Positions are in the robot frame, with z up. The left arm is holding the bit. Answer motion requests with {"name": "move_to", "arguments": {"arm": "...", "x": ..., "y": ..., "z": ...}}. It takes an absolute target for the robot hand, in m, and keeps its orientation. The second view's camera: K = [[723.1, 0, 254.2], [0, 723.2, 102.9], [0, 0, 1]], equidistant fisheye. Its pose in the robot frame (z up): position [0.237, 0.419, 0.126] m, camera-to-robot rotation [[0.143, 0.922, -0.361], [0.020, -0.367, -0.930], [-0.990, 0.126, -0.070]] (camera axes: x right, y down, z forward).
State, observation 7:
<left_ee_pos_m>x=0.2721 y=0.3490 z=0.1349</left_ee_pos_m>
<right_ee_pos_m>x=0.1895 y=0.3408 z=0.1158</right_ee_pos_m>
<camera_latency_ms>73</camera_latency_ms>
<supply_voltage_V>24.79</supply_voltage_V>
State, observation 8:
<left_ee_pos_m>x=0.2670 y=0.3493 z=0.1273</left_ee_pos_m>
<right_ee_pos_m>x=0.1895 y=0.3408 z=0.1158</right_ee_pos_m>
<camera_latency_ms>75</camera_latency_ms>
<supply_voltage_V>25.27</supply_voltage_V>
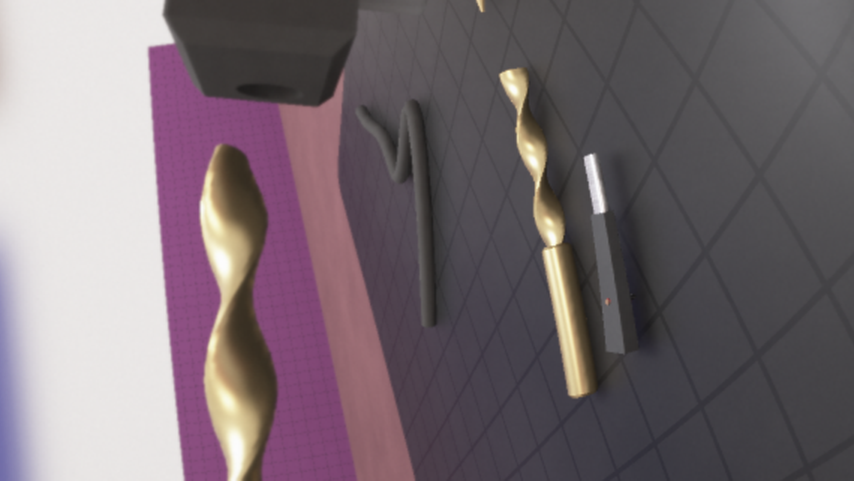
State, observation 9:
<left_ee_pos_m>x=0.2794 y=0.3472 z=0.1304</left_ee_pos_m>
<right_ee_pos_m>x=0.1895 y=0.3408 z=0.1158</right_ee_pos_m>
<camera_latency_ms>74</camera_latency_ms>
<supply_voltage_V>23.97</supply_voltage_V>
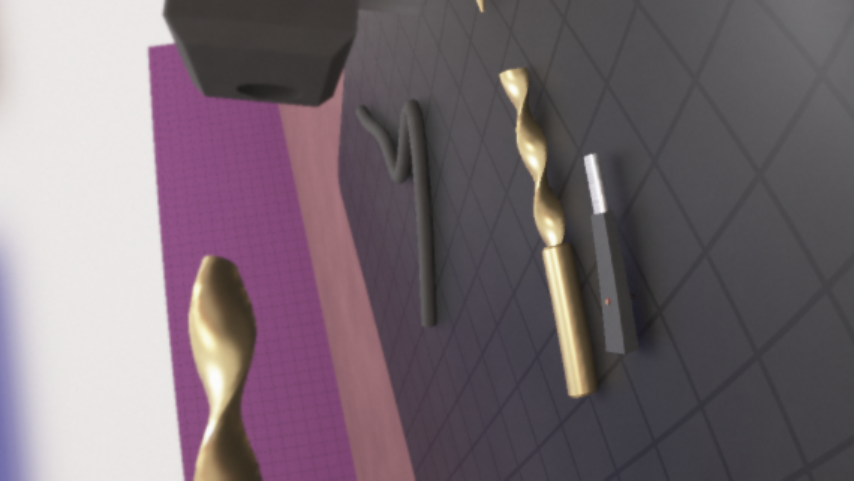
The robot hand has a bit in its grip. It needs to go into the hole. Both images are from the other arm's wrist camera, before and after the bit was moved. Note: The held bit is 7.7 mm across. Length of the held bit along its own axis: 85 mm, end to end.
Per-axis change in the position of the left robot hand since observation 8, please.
x=0.0124 y=-0.0021 z=0.0031

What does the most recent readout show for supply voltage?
23.97 V

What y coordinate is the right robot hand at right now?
0.3408 m
